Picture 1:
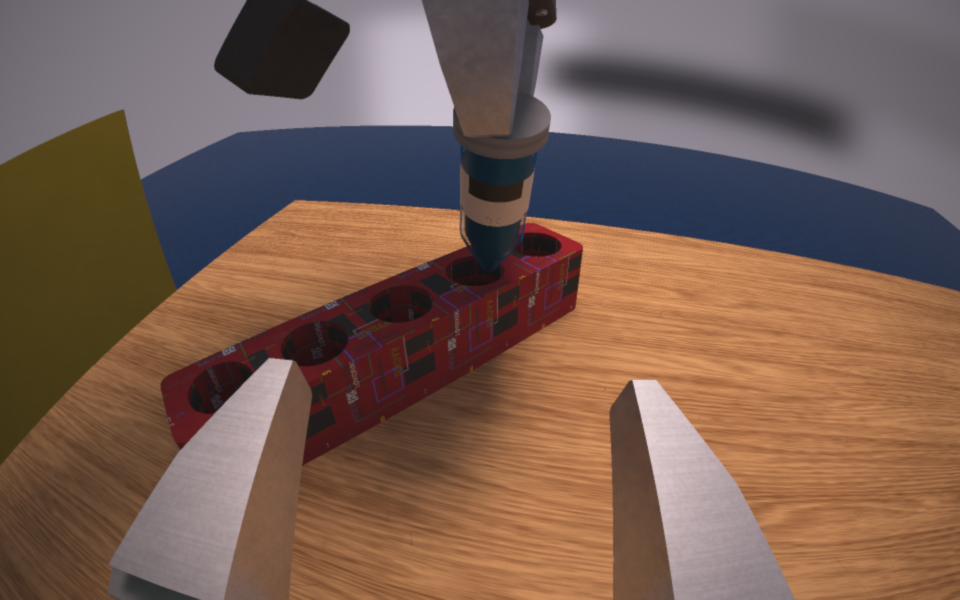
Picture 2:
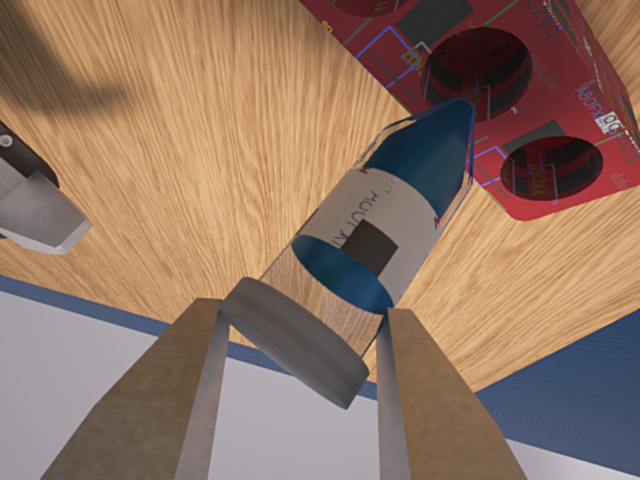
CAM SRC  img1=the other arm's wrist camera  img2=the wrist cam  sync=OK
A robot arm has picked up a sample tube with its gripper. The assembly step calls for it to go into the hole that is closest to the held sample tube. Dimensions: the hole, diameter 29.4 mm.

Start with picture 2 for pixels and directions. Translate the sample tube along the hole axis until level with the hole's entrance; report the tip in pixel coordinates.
(463, 100)
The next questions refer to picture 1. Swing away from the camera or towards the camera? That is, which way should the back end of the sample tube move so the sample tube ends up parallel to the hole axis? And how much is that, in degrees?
22 degrees away
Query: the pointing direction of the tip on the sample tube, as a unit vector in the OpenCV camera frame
[-0.04, 0.56, 0.83]
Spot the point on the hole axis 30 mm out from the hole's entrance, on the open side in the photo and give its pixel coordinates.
(474, 214)
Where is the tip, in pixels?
(488, 266)
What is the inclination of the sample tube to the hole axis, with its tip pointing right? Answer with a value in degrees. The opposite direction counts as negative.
-3
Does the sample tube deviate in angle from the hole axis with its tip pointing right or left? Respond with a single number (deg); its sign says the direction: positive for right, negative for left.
-3
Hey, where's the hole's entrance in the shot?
(474, 270)
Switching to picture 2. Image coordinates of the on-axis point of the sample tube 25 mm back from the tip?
(422, 163)
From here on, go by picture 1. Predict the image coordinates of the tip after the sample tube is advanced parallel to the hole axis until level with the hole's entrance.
(488, 271)
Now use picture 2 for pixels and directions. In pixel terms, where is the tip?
(463, 107)
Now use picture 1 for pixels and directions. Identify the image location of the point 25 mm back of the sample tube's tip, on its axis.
(491, 231)
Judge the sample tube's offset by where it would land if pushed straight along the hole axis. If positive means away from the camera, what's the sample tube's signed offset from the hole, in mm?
-1.7 mm
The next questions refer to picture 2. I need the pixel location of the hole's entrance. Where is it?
(473, 80)
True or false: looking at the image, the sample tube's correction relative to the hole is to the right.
True
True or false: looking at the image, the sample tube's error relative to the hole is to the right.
False
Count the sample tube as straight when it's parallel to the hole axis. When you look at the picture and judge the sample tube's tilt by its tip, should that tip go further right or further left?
The tip should go further left.
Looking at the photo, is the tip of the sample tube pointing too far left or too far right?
It's pointing too far right.
